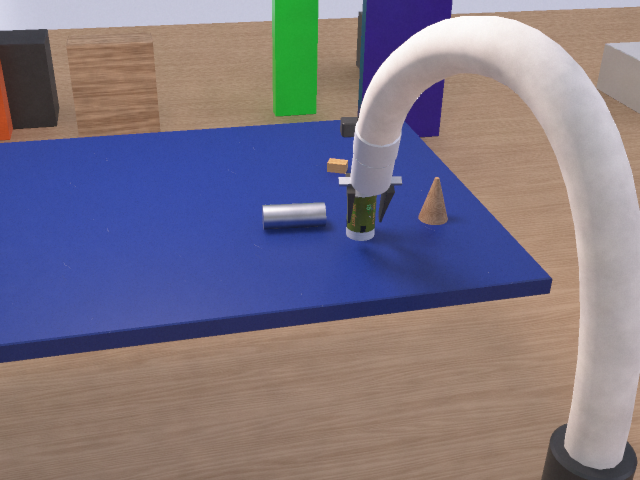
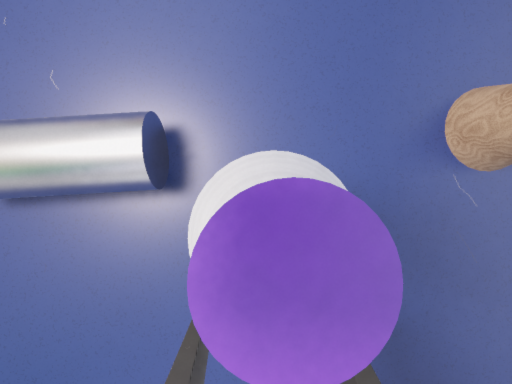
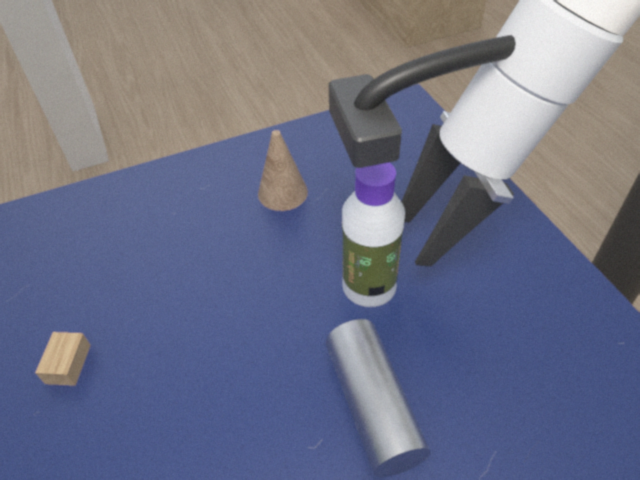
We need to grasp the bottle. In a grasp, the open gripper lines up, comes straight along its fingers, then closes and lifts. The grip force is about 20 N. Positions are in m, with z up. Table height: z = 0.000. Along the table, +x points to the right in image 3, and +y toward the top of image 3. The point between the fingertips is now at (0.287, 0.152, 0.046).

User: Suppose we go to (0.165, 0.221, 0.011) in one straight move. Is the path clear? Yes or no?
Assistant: No
